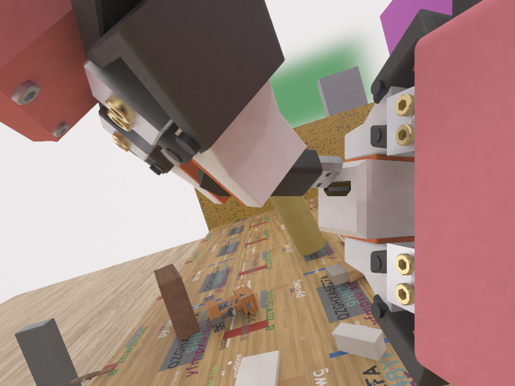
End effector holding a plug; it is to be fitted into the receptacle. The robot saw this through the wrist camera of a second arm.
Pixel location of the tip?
(332, 174)

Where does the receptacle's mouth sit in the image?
(336, 188)

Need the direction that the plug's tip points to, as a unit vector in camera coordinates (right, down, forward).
[0.93, 0.00, 0.37]

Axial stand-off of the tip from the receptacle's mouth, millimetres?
2.0 mm

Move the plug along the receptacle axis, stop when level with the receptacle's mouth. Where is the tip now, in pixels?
(337, 174)

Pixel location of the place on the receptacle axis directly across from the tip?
(331, 188)

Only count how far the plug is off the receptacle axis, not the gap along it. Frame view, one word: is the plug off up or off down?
up

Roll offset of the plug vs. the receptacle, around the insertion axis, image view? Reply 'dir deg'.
ccw 31

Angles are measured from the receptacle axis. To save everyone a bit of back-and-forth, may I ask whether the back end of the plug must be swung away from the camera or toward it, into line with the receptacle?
Toward

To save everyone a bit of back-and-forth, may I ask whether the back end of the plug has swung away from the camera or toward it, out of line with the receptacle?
Away
